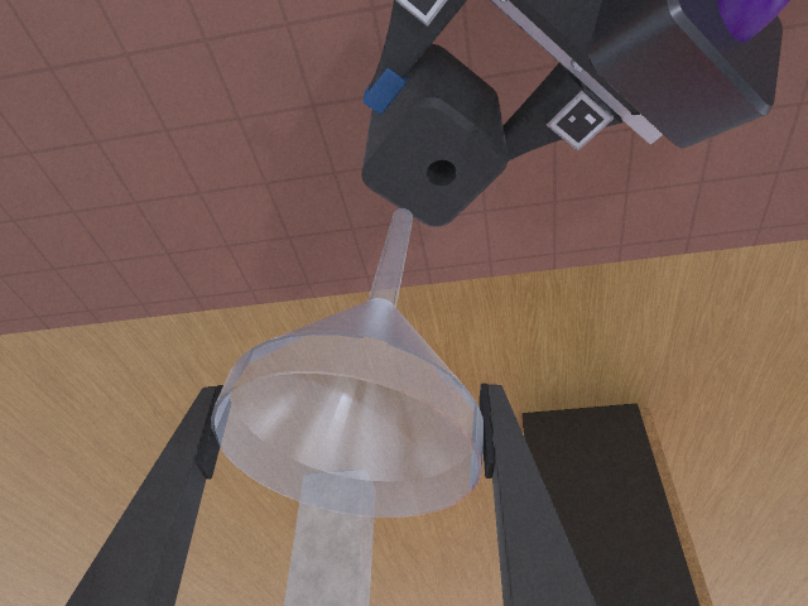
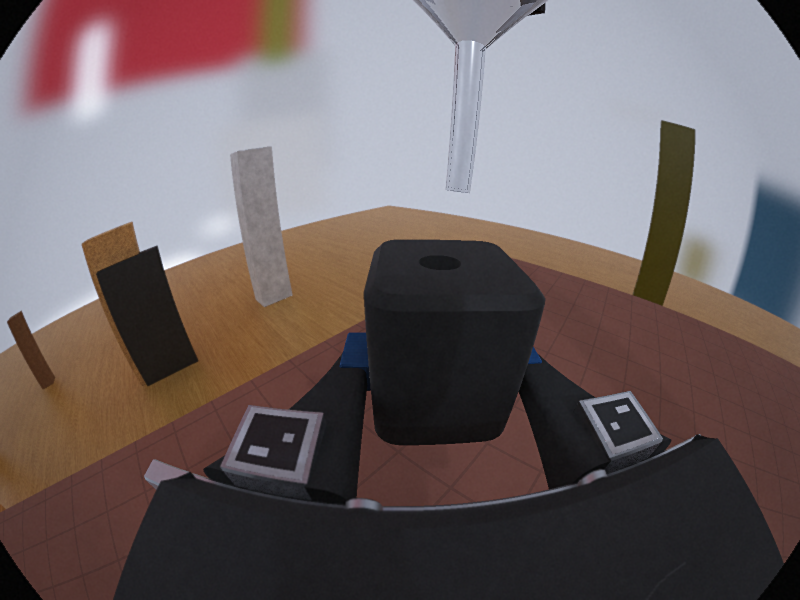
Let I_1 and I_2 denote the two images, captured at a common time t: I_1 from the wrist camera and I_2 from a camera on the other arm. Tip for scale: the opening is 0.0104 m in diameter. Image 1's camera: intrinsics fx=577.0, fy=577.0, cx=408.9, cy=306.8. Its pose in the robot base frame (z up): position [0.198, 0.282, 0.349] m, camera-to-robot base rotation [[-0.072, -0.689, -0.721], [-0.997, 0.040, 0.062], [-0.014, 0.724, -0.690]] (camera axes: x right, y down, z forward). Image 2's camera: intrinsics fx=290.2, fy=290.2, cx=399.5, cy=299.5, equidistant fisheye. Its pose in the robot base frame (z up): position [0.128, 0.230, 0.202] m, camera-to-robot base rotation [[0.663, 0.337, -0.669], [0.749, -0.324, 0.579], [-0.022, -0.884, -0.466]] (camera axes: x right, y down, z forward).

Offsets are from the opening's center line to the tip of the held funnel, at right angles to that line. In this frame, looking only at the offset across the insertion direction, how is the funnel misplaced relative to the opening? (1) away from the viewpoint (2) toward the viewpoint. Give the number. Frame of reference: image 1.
1

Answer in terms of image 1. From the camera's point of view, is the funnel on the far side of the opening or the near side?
The far side

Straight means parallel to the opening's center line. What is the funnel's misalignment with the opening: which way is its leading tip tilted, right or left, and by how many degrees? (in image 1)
Right, 6 degrees

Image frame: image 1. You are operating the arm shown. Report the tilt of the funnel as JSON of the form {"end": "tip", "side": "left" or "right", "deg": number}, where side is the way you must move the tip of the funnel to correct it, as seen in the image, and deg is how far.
{"end": "tip", "side": "left", "deg": 6}

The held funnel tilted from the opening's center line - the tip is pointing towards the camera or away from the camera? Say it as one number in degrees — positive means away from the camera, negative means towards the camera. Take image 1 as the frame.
0
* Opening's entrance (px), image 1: (441, 173)
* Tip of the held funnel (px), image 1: (403, 216)
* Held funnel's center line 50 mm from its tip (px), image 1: (376, 325)
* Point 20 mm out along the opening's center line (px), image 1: (442, 207)
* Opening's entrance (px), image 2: (439, 262)
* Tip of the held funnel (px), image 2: (457, 191)
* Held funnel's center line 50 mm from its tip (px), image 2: (471, 29)
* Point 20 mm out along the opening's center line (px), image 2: (443, 179)
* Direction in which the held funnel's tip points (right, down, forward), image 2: [-0.08, 0.91, 0.40]
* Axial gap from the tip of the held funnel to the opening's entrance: 15.9 mm
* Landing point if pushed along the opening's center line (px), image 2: (454, 246)
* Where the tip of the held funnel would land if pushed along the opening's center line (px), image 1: (404, 189)

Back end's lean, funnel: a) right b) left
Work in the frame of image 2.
a

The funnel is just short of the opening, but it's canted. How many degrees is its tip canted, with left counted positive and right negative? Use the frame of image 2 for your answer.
+4°
